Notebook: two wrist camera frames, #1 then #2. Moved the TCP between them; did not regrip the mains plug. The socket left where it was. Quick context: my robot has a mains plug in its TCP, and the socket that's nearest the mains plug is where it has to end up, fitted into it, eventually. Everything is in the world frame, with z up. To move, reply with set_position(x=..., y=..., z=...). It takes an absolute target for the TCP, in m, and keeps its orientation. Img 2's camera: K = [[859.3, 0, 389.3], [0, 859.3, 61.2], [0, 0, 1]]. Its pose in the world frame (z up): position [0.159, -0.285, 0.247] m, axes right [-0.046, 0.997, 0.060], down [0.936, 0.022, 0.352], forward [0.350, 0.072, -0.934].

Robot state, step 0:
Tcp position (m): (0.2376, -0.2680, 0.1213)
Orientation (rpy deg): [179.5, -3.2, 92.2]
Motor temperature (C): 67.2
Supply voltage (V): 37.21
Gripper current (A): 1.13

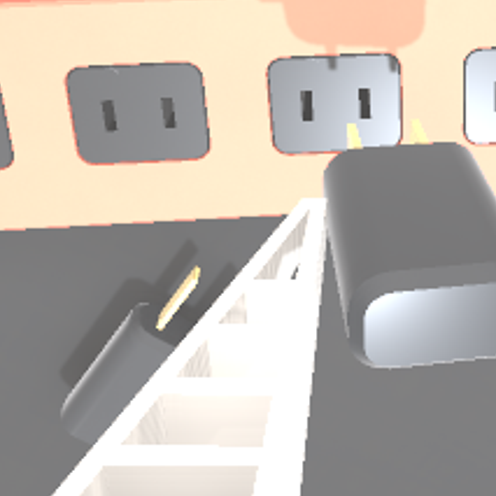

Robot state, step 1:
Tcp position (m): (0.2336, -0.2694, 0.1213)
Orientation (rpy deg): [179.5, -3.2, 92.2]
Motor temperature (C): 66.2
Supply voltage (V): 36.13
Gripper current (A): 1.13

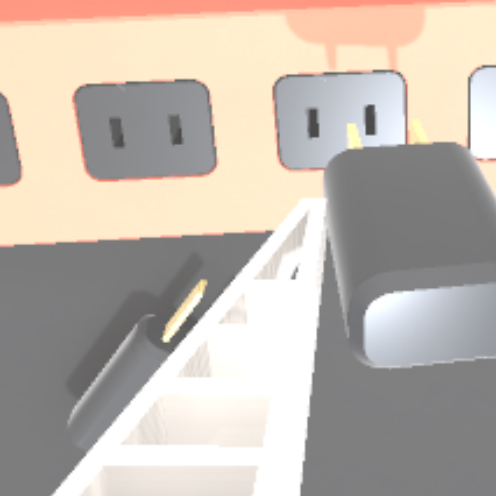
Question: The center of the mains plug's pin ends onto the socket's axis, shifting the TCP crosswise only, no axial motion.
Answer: set_position(x=0.2390, y=-0.2773, z=0.1213)
